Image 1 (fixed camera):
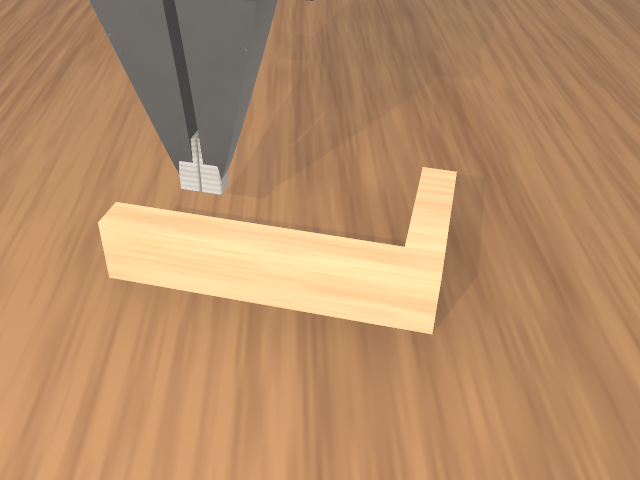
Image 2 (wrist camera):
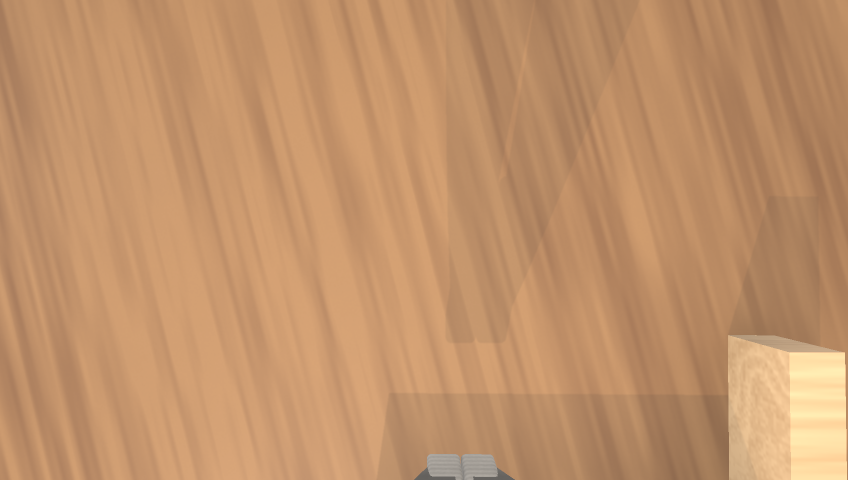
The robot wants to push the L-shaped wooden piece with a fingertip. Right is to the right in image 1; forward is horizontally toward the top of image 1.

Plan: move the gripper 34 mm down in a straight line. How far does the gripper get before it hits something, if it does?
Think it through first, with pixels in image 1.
Path of the gripper's tip: [205, 186] to [210, 249]
Height above the table: 24 mm to -10 mm
After 24 mm, a finger hits the table at [204, 235].
Answer: About 24 mm
